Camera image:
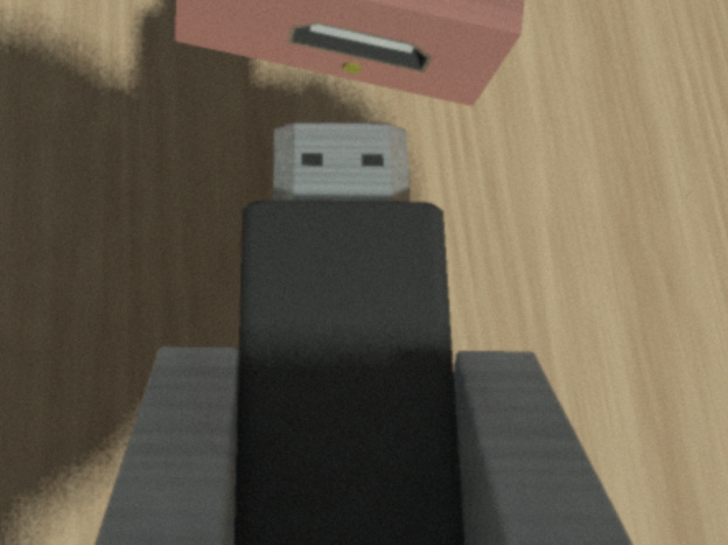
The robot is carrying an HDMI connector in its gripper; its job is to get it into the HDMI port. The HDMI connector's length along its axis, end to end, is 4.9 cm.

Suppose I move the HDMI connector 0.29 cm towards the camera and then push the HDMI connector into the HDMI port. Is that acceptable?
Not yet. Tilt the HDMI connector's rear end 11° left, pivoting on its leading end. Turn it 5° clockwise, as seen from its rear end. Then make that move, and slide it straight in.

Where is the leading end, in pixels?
[340, 129]

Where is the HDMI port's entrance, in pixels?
[360, 45]

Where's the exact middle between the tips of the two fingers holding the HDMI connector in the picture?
[344, 426]

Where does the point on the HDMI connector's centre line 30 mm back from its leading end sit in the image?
[345, 428]

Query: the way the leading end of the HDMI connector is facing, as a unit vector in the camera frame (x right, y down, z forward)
[0.01, -0.90, 0.45]

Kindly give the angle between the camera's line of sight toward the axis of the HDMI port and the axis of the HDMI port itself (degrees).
62°

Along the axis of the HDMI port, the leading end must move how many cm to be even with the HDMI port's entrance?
0.88 cm

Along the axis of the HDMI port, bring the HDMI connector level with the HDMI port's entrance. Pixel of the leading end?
[353, 56]

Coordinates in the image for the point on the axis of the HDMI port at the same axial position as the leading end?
[347, 119]

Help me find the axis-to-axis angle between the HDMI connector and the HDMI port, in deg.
11°
